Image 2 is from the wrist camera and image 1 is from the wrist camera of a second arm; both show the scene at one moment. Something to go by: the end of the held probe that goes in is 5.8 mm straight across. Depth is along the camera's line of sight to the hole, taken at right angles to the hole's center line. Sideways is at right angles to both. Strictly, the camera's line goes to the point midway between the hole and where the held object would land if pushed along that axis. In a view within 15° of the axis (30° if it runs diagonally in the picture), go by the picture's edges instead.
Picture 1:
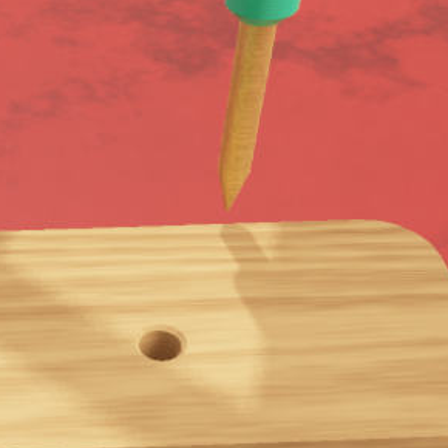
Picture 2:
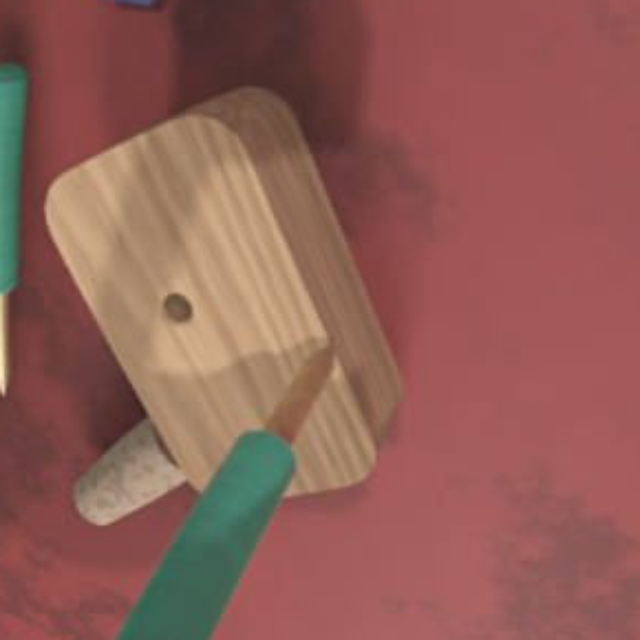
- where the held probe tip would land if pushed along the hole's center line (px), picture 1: (225, 218)
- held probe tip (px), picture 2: (332, 344)
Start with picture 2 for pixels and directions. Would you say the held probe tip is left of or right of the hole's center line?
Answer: right
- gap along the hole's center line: 2.3 mm
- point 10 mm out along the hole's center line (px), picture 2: (154, 331)
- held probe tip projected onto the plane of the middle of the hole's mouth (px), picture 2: (335, 339)
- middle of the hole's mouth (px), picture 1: (160, 342)
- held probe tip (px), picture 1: (227, 208)
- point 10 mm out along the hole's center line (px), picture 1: (166, 296)
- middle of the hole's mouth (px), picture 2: (176, 309)
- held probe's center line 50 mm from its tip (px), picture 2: (240, 500)
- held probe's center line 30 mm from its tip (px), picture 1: (252, 57)
